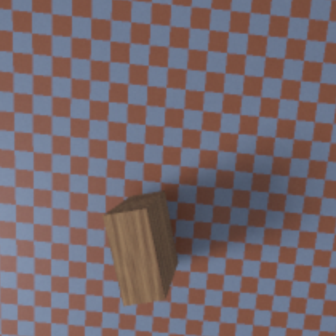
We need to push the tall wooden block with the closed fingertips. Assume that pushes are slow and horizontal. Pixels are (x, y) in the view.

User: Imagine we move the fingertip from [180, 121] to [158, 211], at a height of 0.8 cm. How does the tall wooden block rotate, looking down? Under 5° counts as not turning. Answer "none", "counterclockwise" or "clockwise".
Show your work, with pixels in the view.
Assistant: In the view, it goes mostly down.
The center of mass is at [146, 242]. Projected to the push's height, it's at [153, 232].
The push's line passes through the center of mass.
Pushing down, through the center of mass, slides it with almost no turn.
Answer: none
